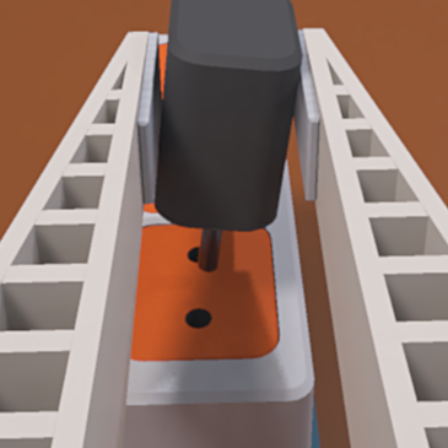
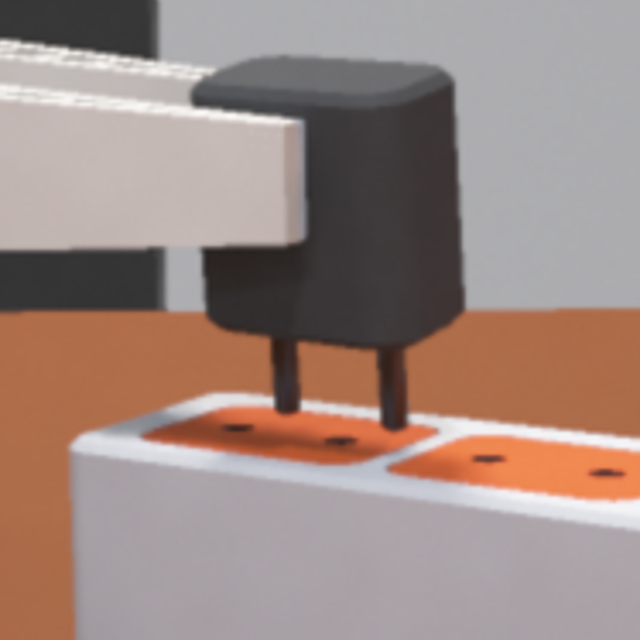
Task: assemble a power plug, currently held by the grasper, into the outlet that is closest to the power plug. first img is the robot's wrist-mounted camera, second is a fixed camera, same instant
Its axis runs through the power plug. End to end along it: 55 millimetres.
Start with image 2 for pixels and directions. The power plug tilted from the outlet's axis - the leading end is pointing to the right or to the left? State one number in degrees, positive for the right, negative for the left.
2

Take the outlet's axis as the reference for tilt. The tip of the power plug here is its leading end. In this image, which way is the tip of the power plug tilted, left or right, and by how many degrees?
Right, 2 degrees

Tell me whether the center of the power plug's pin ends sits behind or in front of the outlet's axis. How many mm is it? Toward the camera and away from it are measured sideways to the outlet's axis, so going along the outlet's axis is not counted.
In front, 7.2 mm

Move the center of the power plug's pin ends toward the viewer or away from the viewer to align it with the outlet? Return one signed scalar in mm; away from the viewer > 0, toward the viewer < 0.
7.2

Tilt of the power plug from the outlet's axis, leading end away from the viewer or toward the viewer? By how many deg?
Away, 7 deg

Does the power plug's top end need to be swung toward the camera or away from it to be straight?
The top end needs to be swung away from the camera.

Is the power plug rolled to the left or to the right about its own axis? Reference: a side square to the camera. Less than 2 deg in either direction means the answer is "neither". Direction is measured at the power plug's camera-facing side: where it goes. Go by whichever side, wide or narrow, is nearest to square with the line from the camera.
Left
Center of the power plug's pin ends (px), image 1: (207, 238)
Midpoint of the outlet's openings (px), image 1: (198, 285)
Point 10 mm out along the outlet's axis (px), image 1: (197, 249)
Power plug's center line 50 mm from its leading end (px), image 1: (232, 37)
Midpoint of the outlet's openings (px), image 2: (288, 433)
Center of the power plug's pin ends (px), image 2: (340, 420)
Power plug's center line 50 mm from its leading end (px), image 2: (322, 105)
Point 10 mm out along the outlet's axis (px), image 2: (287, 371)
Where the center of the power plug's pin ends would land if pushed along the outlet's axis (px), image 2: (341, 443)
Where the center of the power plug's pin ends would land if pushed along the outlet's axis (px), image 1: (208, 250)
